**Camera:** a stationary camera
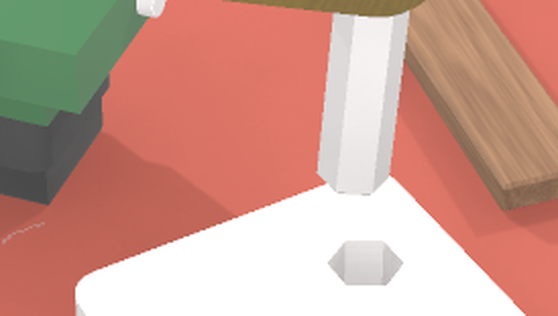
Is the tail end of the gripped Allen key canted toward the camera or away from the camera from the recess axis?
Away

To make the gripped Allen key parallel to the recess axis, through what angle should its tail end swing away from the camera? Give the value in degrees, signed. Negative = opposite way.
-5

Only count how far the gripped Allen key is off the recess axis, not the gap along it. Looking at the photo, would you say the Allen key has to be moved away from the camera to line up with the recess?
No

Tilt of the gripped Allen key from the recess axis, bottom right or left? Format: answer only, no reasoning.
Left

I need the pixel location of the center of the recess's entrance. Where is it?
(365,263)

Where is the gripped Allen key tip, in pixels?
(352,178)

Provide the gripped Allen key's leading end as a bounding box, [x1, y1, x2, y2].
[323, 162, 381, 195]

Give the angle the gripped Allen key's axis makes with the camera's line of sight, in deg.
55°

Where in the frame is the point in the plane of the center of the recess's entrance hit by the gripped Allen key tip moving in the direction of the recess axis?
(351,227)

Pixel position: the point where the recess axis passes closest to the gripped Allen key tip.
(367,214)

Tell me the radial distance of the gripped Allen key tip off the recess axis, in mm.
7.7 mm
